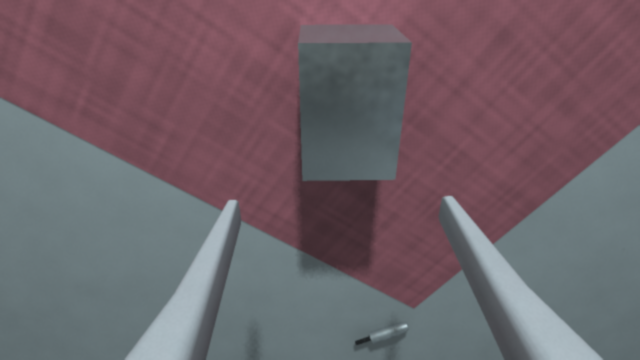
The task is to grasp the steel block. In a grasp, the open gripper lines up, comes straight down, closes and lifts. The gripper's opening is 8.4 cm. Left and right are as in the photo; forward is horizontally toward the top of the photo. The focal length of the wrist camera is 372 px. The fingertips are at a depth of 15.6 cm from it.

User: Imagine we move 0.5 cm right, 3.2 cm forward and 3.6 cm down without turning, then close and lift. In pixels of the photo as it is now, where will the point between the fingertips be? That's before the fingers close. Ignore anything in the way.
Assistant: (348, 104)

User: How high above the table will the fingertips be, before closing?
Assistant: 2.5 cm

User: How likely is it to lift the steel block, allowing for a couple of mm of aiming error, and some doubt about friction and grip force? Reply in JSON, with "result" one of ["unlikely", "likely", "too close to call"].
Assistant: {"result": "likely"}

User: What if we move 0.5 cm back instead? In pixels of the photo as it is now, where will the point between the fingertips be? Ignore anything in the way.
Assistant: (340, 218)

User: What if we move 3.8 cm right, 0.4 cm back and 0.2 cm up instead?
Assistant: (430, 218)
